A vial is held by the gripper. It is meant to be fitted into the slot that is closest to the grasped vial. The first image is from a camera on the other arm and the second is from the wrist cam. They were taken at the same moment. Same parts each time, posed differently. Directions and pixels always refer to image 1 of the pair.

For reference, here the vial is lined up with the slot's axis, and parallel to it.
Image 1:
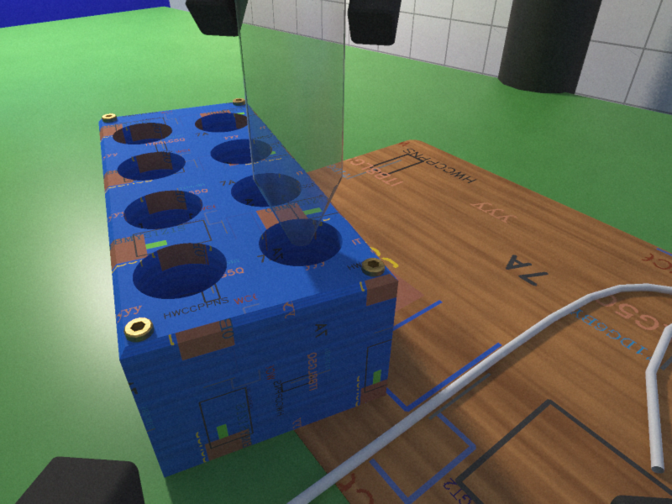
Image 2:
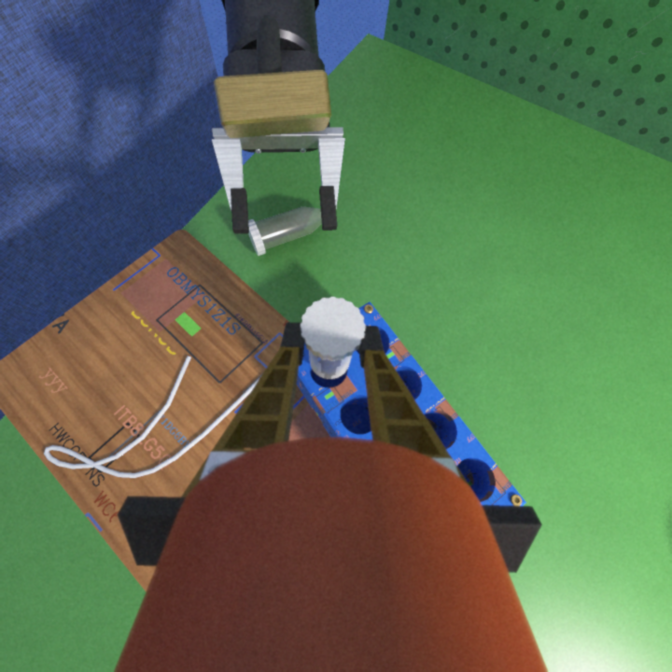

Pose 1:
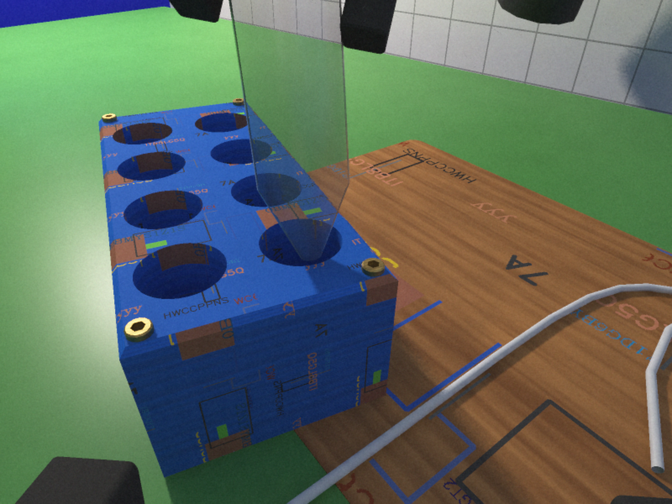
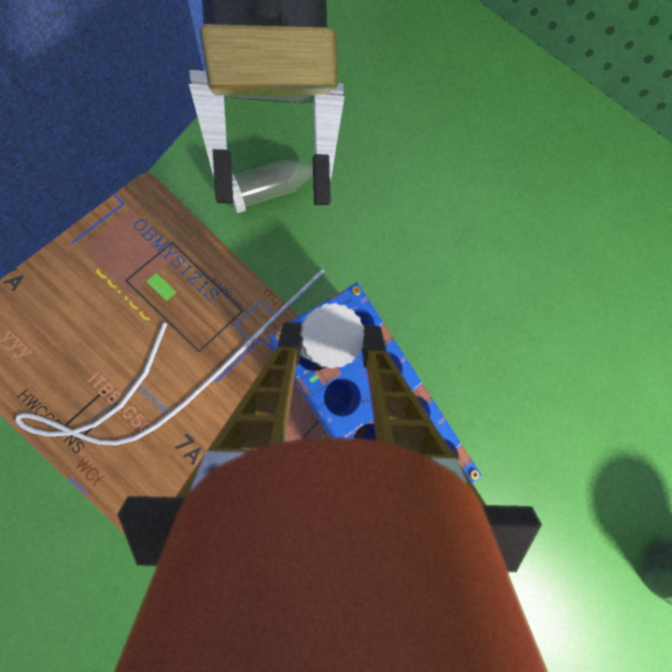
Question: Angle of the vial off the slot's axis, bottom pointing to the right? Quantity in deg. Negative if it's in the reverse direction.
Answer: +3.4
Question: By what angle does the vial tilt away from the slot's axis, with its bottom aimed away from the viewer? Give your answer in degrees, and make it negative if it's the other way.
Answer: -6.7
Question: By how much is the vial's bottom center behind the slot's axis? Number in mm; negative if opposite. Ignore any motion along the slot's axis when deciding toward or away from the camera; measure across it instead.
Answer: -8.8
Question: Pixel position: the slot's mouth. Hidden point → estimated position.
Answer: [300, 240]
